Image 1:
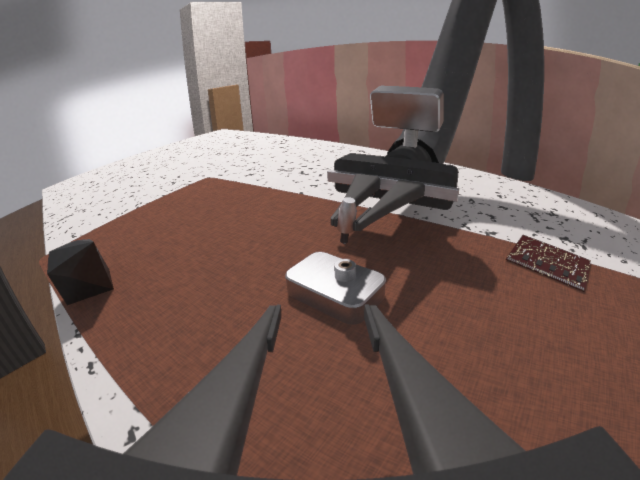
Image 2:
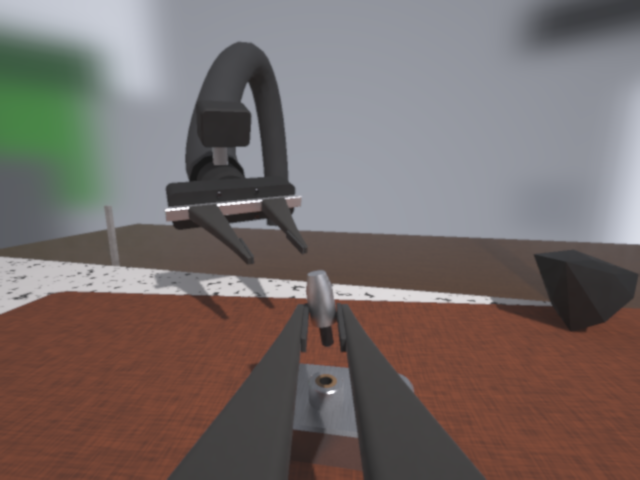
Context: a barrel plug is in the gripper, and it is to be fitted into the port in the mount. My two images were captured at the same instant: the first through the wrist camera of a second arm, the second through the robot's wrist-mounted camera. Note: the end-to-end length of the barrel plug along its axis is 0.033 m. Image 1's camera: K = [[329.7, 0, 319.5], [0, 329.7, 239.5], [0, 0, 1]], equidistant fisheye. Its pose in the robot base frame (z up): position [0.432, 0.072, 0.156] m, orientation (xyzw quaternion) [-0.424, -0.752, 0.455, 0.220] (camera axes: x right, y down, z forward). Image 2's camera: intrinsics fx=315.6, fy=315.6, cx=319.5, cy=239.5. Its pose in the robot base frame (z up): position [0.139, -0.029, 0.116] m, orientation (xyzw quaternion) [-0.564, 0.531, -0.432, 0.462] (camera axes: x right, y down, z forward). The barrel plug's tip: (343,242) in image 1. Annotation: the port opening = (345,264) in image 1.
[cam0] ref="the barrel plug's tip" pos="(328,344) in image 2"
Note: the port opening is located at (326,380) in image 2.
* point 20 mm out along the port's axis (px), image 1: (344,240)
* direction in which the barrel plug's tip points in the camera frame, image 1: [-0.06, 0.81, 0.58]
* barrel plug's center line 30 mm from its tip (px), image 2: (317,279)
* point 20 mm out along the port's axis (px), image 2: (326,339)
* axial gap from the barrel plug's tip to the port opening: 17.9 mm
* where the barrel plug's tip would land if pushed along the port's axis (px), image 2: (328,381)
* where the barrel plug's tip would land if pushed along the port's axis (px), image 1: (344,264)

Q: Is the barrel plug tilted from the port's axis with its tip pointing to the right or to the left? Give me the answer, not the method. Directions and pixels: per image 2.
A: right

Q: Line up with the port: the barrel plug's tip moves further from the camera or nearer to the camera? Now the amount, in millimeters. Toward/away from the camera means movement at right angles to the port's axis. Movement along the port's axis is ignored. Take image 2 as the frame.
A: further, 0.4 mm

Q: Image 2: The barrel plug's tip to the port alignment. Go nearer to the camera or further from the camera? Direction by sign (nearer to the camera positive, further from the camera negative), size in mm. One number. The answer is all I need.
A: -0.4

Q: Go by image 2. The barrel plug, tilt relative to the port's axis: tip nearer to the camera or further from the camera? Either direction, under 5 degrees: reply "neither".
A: neither
